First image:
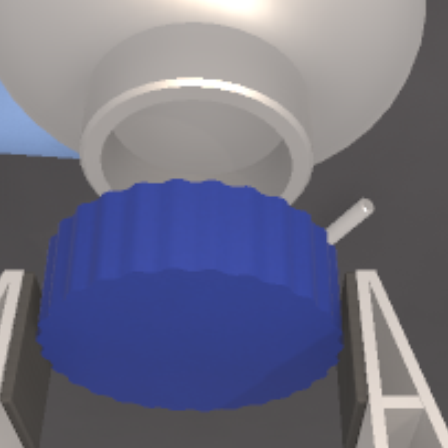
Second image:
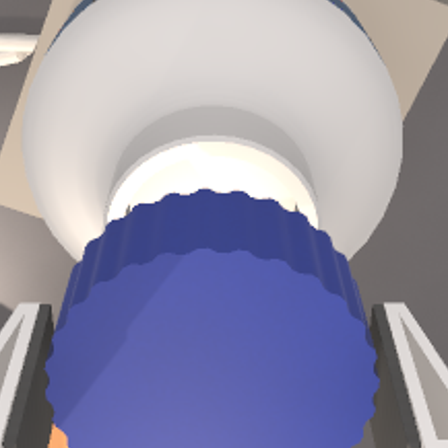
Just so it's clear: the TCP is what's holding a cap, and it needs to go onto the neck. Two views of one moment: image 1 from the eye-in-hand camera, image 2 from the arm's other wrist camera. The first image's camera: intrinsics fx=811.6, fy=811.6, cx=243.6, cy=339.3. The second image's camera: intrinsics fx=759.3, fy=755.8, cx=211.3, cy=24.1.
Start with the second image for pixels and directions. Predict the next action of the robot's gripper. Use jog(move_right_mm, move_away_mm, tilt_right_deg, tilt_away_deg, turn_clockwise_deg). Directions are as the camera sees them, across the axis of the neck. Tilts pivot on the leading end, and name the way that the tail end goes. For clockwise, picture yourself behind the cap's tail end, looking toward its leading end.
jog(0.1, -0.2, 0, 0, 0)
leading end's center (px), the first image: [193, 271]
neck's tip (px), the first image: [197, 169]
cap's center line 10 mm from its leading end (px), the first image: [192, 327]
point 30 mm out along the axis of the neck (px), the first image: [191, 324]
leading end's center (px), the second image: [212, 316]
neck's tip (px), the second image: [212, 236]
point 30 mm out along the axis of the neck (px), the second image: [212, 361]
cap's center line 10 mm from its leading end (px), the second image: [211, 366]
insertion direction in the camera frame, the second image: [0.00, -0.32, 0.95]
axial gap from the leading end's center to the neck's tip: 20.6 mm
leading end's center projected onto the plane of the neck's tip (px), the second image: [212, 237]
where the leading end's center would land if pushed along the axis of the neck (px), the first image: [197, 168]
